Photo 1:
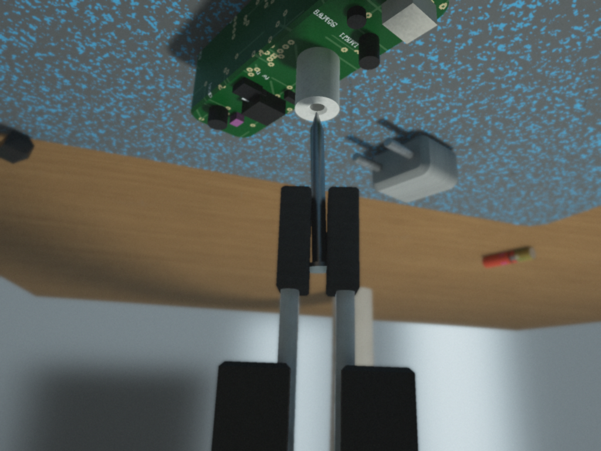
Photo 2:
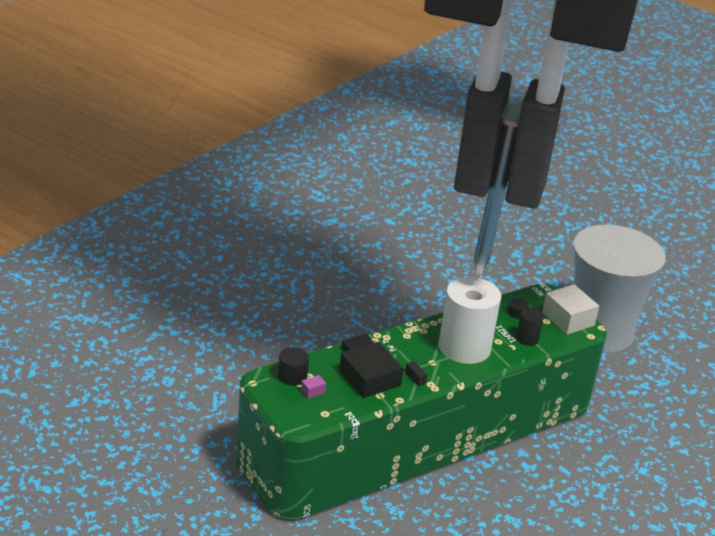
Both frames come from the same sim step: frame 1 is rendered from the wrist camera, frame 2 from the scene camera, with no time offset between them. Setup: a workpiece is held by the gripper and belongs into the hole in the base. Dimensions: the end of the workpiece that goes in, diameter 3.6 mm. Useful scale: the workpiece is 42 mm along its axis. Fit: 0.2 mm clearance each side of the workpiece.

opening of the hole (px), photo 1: (317, 109)
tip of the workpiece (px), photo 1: (316, 112)
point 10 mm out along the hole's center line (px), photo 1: (316, 142)
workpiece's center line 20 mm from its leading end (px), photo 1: (318, 183)
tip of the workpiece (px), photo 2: (477, 278)
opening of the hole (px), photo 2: (474, 292)
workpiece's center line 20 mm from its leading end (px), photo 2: (494, 202)
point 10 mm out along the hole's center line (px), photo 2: (480, 255)
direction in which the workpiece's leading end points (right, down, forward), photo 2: [-0.13, 0.81, 0.58]
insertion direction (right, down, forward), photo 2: [-0.09, 0.82, 0.57]
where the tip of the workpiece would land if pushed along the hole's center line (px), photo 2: (475, 287)
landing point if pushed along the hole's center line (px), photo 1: (316, 104)

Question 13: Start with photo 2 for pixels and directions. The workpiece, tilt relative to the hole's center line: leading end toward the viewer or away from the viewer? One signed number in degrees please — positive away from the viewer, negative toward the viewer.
0

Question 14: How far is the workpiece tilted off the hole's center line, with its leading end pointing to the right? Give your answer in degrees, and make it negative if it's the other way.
-2

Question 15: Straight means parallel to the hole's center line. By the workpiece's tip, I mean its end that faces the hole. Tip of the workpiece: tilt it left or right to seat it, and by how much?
Right by 2°

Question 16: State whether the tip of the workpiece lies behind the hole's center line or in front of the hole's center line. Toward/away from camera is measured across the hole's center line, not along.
behind

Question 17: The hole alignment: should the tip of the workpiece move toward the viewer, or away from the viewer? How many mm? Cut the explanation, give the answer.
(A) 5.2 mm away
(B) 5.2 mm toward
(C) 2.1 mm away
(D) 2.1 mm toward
D
